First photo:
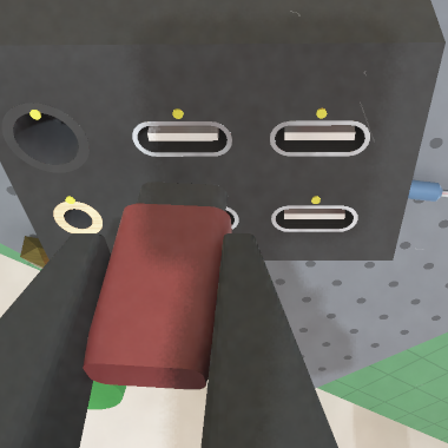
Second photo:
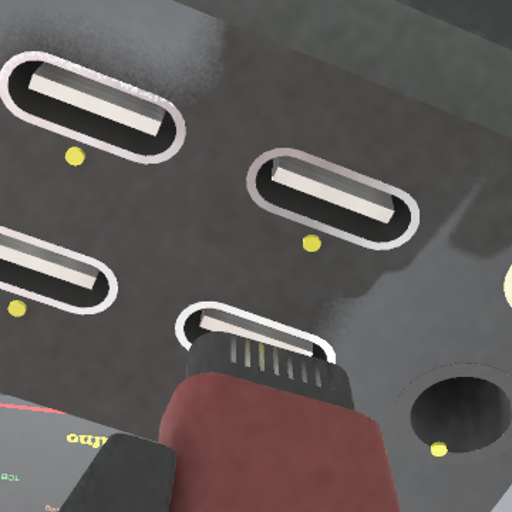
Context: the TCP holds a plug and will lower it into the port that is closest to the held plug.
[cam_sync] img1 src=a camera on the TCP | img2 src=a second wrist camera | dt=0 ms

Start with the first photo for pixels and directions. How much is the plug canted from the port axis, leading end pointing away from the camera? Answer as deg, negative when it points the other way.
-6
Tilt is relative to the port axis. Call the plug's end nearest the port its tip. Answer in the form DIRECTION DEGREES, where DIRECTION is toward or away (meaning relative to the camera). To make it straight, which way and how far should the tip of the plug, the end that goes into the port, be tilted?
away 6
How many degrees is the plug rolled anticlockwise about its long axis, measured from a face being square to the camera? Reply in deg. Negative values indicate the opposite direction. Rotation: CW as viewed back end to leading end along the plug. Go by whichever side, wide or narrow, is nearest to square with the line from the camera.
17
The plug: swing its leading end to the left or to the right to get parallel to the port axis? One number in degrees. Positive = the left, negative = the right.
2
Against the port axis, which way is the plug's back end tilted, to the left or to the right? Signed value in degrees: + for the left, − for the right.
2
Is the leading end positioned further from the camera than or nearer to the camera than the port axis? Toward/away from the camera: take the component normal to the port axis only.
further
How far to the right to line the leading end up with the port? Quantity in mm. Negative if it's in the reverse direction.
-2.2
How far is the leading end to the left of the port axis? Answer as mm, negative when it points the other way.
-2.2
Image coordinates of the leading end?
x=184, y=192
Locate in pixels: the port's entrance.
x=182, y=139
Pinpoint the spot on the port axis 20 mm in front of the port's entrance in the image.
x=169, y=208
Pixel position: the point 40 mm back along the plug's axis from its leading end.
x=145, y=376
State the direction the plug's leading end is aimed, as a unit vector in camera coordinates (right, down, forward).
[0.07, -0.84, 0.53]
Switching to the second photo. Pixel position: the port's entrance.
x=256, y=345
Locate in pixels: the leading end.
x=269, y=368
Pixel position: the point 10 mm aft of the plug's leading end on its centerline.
x=275, y=457
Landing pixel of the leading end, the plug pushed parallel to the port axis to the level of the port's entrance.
x=273, y=304
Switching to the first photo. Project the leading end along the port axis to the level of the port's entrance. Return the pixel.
x=189, y=164
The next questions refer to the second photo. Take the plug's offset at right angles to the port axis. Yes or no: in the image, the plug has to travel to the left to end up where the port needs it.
Yes
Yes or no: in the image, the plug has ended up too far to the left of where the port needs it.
No
